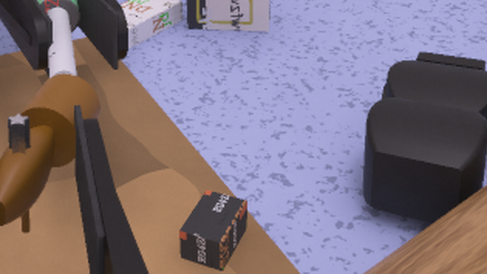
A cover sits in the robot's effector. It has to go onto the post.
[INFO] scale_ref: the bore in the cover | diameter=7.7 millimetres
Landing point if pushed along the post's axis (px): [66, 69]

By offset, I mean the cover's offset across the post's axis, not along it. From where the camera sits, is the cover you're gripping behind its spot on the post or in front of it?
In front

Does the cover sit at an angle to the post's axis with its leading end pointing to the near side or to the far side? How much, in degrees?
1.1 deg to the near side
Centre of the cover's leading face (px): [70, 101]
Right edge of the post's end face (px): [77, 82]

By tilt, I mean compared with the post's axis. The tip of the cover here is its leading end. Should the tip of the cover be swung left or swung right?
It should be swung left.

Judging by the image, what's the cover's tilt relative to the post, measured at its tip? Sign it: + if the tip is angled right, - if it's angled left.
21.6°
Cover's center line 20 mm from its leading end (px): [39, 147]
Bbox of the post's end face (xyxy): [50, 70, 77, 95]
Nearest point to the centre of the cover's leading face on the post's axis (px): [67, 116]
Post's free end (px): [63, 83]
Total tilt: 21.6 deg
